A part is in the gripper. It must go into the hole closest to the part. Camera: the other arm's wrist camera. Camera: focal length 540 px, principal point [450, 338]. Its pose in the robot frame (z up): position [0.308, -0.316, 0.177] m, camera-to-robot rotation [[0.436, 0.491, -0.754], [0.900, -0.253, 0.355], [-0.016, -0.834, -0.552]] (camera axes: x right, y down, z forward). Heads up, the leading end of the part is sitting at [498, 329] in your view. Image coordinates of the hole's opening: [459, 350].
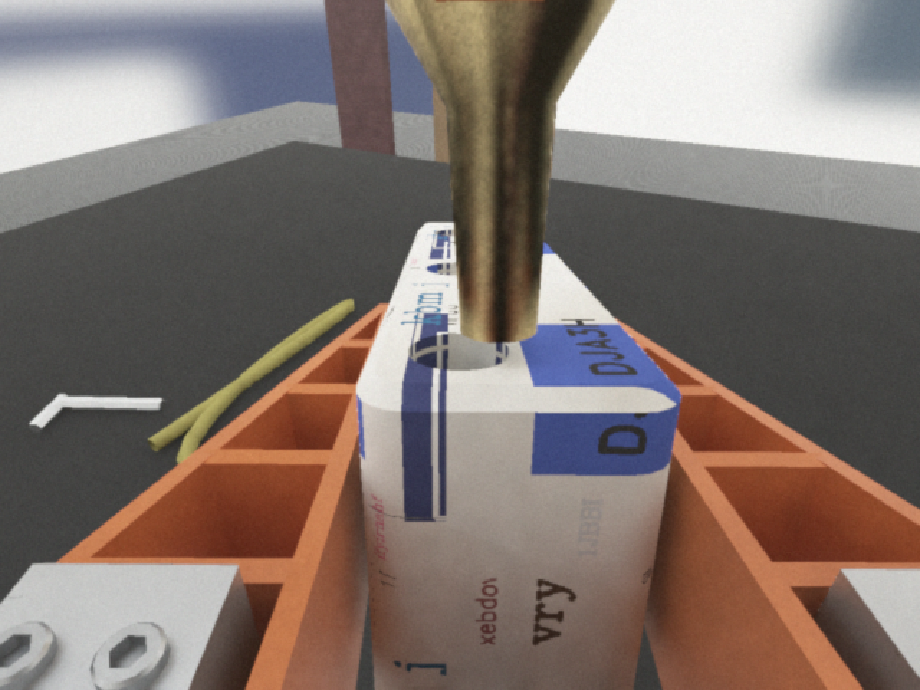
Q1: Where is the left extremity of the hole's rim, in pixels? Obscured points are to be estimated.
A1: [408, 349]

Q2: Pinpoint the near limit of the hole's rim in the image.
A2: [457, 370]

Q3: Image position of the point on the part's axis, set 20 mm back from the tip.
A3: [499, 146]

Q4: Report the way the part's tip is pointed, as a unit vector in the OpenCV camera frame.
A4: [0.02, 0.94, 0.34]

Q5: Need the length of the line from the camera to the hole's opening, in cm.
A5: 6.5 cm

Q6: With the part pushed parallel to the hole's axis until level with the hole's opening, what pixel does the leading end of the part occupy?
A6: [497, 354]

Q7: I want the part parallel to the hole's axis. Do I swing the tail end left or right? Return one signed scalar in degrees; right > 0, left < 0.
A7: 1

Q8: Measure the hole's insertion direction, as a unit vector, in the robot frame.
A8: [0.20, -0.12, -0.97]

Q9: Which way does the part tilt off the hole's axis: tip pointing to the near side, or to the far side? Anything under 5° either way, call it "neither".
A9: neither

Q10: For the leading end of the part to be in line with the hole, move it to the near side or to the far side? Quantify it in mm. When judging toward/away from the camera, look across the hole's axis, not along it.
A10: far side, 1.0 mm

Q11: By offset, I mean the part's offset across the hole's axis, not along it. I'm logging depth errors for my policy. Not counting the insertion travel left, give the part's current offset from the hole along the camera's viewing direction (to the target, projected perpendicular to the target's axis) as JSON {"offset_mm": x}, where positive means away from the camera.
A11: {"offset_mm": -1.0}

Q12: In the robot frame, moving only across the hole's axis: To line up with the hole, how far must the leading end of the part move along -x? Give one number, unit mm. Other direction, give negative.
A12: 3.0

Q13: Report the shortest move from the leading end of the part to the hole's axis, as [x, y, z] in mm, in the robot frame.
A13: [-3.0, -3.5, -0.2]

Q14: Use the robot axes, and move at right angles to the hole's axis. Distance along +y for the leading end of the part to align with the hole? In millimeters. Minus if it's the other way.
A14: -3.5

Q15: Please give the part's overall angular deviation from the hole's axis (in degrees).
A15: 1°
